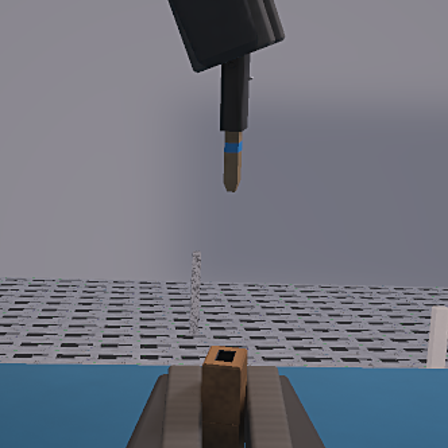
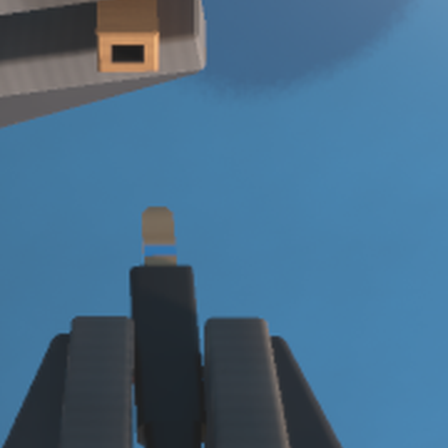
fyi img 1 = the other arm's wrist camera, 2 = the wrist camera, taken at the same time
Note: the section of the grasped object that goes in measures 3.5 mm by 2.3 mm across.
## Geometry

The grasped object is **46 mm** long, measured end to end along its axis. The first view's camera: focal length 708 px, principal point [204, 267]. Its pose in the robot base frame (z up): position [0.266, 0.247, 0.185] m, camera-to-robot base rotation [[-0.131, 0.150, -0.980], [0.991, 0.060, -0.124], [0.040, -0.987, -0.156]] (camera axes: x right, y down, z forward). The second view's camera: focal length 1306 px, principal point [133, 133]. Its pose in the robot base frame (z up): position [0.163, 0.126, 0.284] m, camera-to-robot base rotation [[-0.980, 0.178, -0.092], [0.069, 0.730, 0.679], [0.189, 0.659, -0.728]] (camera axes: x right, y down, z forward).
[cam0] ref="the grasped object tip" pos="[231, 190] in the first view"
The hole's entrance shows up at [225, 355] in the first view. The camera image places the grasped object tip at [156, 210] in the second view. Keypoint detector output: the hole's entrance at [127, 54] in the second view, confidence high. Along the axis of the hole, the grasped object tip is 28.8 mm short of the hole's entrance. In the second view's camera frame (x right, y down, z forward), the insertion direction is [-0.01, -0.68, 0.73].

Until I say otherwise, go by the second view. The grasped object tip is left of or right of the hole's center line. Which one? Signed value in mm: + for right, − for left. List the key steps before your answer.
Leading end at [156, 210], hole at [127, 54]
Gap along the axis ≈ 28.8 mm
Pushed straight in, it lands at [151, 52]
Its miss has a component of 24.3 px right
Scale that way ≈ 7.55 px/mm
Offset = 24.3 / 7.55 = 3.2 mm
Final answer: 3.2
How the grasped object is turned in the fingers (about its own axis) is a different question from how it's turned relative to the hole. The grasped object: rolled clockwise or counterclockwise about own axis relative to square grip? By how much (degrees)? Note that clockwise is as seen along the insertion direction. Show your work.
Across its leading end, its midline runs from [148, 210] to [165, 209]
Square in the fingers, that would run from [148, 210] to [165, 209]
So it's rolled about 0°
Final answer: 0°
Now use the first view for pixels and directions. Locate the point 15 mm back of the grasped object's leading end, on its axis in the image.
[234, 98]
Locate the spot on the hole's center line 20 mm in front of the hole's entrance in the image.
[228, 247]
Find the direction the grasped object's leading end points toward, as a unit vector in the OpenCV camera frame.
[-0.02, 0.95, 0.30]
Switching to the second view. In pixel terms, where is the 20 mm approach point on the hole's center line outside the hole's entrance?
[128, 158]
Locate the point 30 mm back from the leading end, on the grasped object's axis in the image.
[171, 427]
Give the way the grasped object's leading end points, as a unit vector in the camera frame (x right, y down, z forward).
[-0.04, -0.68, 0.73]
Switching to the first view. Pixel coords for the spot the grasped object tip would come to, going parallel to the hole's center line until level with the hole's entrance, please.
[227, 347]
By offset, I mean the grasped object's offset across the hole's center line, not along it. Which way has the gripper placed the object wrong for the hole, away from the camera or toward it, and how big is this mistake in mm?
Away from the camera, 3.2 mm.
